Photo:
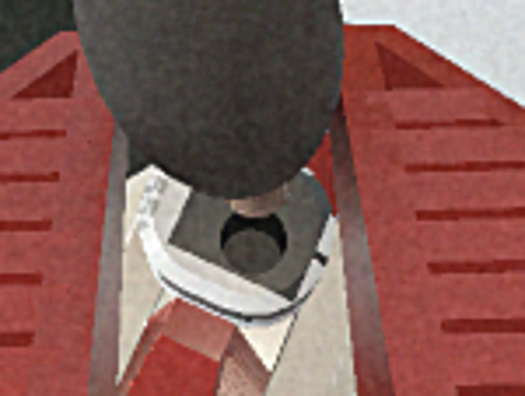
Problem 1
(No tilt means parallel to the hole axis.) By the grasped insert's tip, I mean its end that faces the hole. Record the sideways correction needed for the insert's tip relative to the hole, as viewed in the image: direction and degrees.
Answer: Left, 5°
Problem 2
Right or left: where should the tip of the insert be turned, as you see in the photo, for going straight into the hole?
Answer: left
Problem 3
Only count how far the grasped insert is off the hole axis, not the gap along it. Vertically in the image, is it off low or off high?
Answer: High
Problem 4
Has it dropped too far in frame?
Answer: No
